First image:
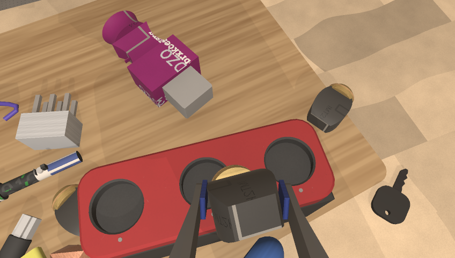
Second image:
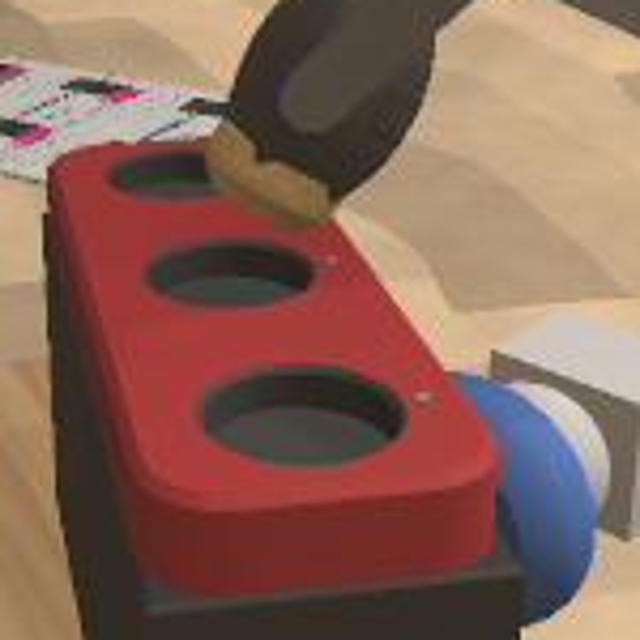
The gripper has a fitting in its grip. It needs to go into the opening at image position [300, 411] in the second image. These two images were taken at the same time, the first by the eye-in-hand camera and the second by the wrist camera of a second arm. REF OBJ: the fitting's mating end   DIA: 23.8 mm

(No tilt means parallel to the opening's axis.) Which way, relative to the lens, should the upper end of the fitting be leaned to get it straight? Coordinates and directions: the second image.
Toward the lens
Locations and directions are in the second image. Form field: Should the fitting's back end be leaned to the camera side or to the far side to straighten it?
The back end should be leaned 13° to the camera side.
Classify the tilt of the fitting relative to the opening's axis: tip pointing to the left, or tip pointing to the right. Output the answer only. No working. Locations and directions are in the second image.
left
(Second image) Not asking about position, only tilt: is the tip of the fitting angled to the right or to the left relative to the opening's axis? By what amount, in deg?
left, 30°
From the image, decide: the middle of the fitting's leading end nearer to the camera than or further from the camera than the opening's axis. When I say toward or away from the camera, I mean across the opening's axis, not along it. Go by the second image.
further
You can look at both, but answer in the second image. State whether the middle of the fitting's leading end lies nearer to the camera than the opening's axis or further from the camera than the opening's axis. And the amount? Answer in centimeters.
further, 5.83 cm
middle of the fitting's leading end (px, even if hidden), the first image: (232, 186)
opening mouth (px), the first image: (116, 205)
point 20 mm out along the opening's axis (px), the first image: (101, 197)
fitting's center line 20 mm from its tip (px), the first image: (242, 199)
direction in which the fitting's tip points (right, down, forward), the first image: [-0.20, -0.10, 0.97]
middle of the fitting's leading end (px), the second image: (254, 206)
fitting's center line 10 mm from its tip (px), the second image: (285, 153)
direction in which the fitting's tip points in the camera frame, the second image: [-0.48, 0.85, 0.19]
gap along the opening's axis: 0.58 cm
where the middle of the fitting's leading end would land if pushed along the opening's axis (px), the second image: (254, 238)
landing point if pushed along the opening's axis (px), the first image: (232, 189)
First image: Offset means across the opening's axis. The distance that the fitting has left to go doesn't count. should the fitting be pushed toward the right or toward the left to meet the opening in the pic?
toward the left
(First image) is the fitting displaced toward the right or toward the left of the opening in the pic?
toward the right
